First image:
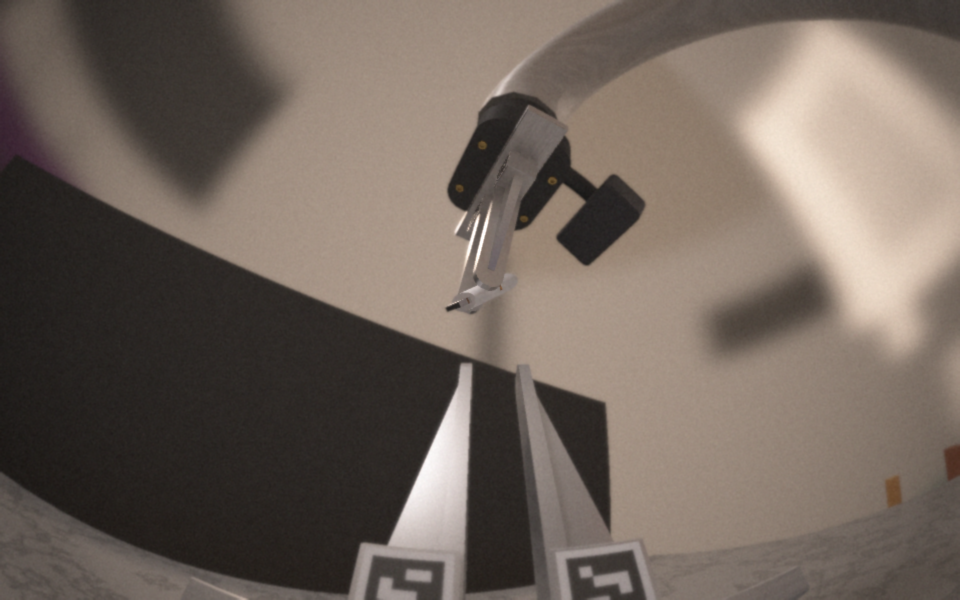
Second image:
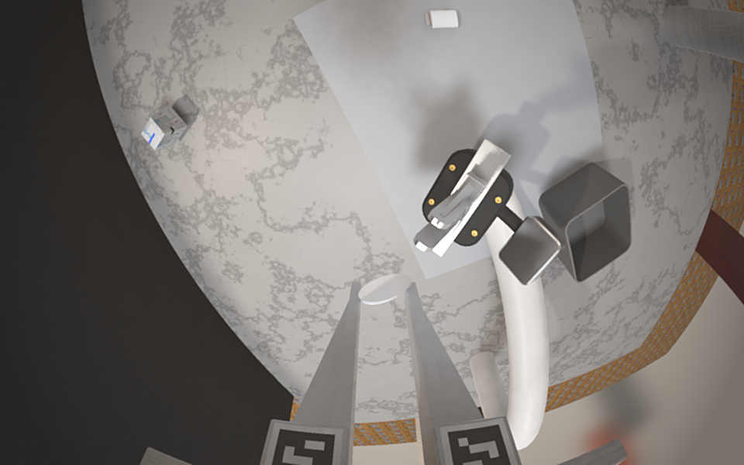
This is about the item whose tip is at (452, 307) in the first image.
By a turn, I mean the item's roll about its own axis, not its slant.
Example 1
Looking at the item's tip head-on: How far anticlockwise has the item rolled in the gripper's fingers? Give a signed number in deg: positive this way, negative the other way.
-18.7
